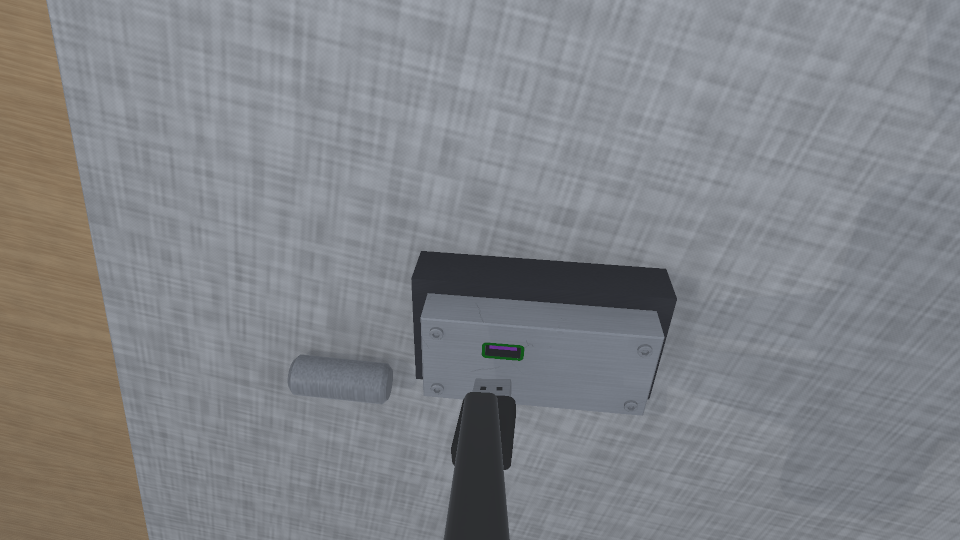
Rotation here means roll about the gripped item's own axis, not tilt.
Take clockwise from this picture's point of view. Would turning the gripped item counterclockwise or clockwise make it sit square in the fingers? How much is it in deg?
7° clockwise
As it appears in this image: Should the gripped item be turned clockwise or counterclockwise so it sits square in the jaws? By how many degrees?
7° clockwise
